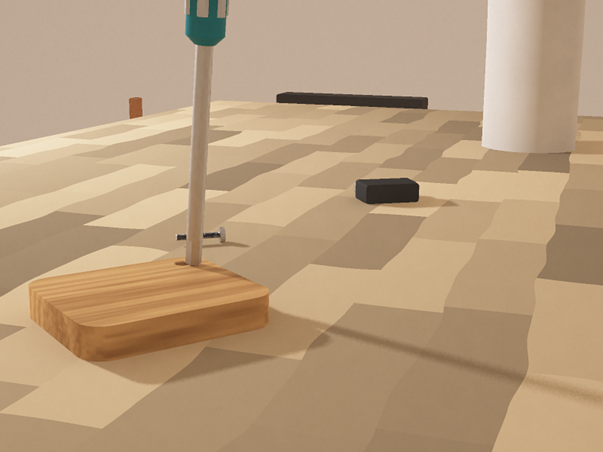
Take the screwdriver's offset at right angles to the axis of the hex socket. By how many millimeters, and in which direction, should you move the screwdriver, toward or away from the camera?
2.5 mm away from the camera
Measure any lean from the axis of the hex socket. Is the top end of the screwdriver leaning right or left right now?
Right
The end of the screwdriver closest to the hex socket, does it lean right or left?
It leans left.
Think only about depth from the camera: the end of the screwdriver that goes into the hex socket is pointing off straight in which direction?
Away from the camera
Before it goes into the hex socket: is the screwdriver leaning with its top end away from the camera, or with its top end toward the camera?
toward
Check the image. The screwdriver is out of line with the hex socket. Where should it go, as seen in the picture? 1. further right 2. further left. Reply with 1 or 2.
2
